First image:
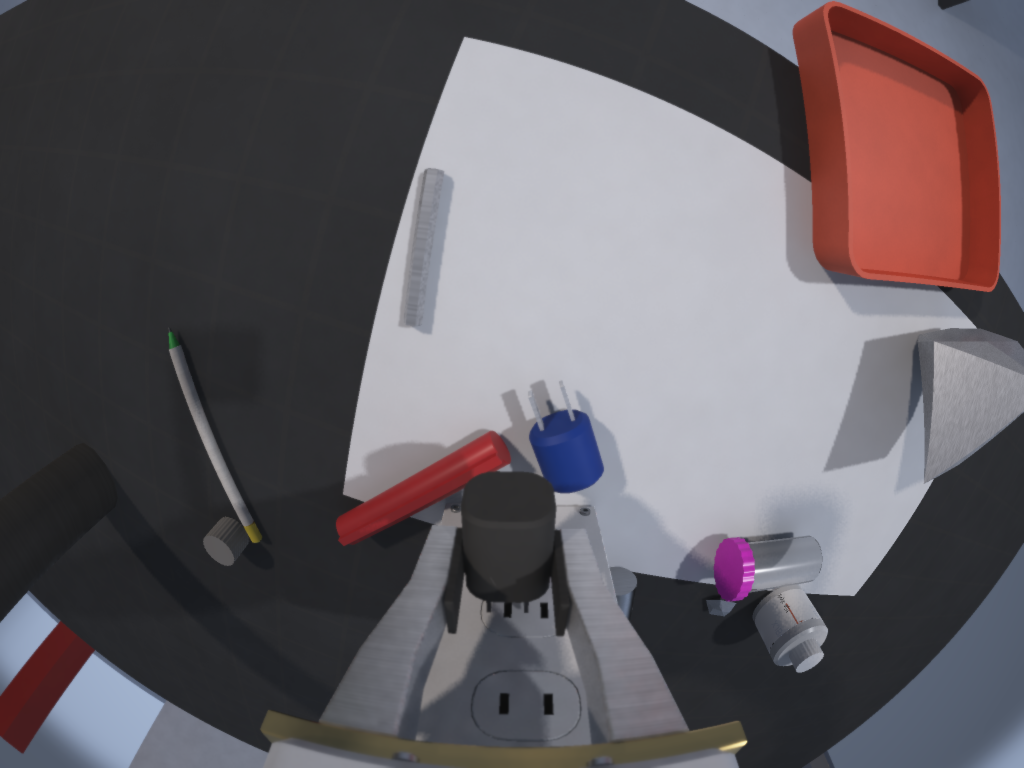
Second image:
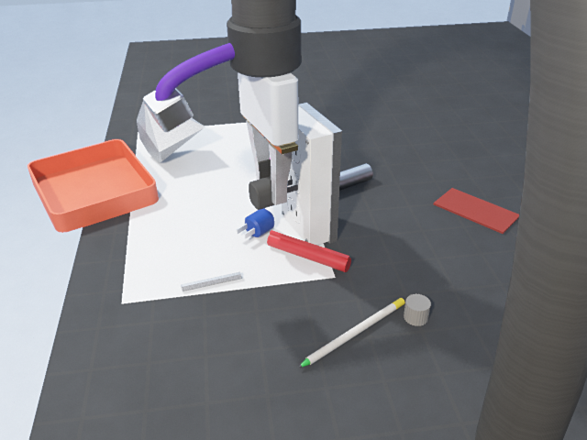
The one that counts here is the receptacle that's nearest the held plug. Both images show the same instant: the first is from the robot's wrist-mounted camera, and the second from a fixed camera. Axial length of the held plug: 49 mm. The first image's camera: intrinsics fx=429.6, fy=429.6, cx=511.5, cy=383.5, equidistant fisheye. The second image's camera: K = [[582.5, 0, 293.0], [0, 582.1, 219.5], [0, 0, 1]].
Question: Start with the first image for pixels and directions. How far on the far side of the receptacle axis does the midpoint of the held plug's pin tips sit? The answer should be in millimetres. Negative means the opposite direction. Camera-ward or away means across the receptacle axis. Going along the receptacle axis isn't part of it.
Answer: 0.1

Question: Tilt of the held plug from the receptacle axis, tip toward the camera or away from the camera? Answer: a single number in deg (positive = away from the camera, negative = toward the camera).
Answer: 0

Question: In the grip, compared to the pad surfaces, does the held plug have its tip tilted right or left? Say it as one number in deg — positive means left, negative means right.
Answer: -1

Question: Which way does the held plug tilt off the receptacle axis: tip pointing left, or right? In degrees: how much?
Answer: 0 degrees
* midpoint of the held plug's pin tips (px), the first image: [507, 606]
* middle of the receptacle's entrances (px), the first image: [526, 610]
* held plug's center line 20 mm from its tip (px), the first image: [508, 567]
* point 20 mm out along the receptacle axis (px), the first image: [528, 571]
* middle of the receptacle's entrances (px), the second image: [293, 181]
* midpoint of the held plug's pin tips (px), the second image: [295, 184]
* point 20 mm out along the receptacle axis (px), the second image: [276, 185]
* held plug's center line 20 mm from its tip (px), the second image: [278, 189]
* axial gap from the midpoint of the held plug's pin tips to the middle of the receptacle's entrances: 1.2 mm
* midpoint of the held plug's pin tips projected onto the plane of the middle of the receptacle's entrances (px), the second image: [296, 184]
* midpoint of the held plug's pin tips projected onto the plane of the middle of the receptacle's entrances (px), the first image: [507, 609]
